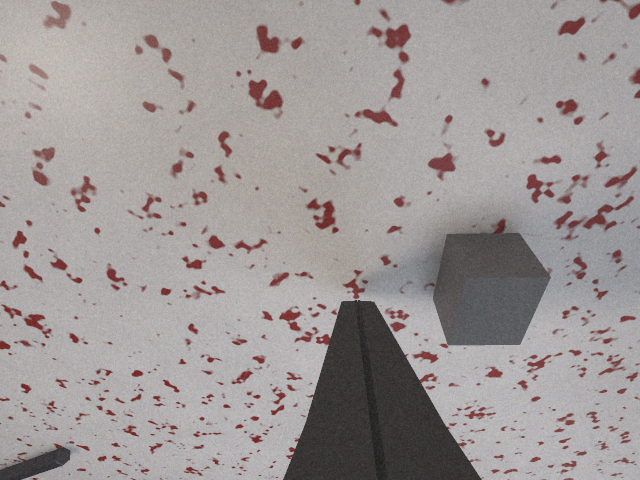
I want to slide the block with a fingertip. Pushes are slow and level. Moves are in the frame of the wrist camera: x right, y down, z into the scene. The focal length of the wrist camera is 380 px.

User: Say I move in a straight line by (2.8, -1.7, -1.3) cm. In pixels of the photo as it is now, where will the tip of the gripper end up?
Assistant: (466, 252)

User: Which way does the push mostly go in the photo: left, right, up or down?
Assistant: right

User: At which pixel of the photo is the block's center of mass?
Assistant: (483, 289)

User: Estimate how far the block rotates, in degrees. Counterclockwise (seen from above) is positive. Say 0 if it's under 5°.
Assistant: -33
